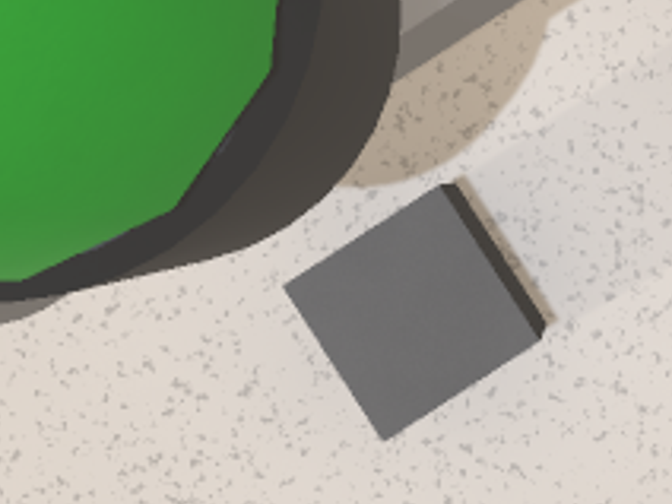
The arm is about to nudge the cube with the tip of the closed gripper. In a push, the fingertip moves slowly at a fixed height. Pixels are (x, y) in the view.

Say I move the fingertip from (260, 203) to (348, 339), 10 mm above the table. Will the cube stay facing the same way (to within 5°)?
No

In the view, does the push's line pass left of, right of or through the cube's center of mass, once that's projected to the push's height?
Left of it

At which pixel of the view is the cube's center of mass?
(421, 306)

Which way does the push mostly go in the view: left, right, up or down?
down
